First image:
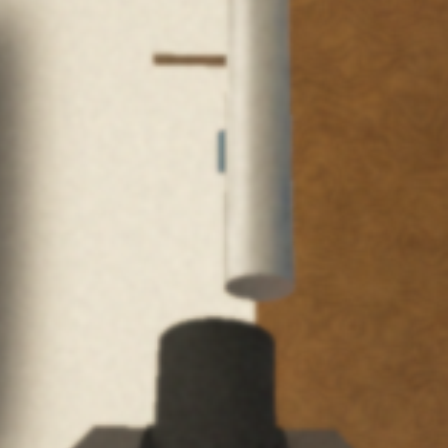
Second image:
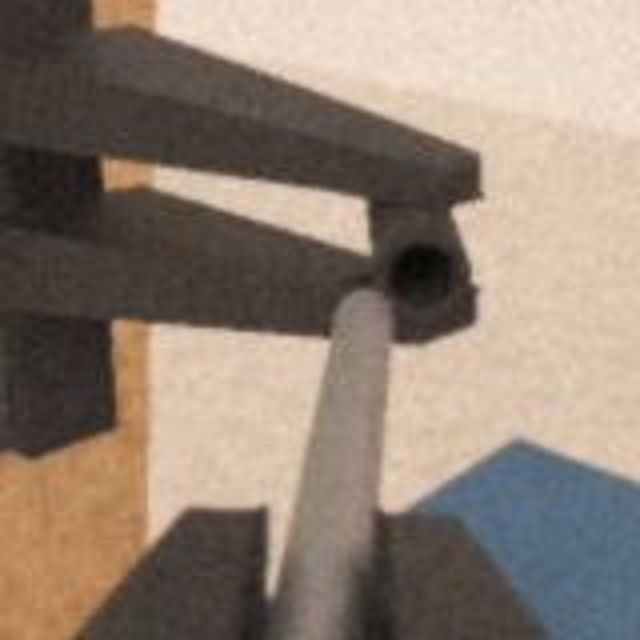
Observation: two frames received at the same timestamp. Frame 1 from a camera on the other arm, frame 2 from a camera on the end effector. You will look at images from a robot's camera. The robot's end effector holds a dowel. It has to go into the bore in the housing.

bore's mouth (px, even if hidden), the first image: (216, 339)
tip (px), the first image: (258, 287)
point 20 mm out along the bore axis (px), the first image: (220, 177)
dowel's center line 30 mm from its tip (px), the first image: (257, 39)
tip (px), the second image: (365, 317)
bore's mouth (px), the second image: (422, 279)
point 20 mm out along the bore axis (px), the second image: (435, 334)
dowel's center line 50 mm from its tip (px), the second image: (335, 511)
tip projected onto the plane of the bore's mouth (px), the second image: (364, 311)
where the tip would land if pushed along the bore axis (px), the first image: (259, 311)
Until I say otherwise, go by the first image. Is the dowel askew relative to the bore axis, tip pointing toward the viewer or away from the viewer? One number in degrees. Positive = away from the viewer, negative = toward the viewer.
+3.9
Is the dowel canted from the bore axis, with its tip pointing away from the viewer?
yes
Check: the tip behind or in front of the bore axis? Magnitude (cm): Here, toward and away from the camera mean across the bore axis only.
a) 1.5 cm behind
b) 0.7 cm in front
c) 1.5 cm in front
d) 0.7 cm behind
b
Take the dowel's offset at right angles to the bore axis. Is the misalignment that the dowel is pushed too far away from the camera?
No
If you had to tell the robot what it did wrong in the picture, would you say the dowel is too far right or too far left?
I'd say it's too far right.
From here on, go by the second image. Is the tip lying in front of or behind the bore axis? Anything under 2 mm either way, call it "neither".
behind
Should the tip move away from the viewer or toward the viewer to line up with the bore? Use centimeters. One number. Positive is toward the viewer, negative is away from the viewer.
+0.3
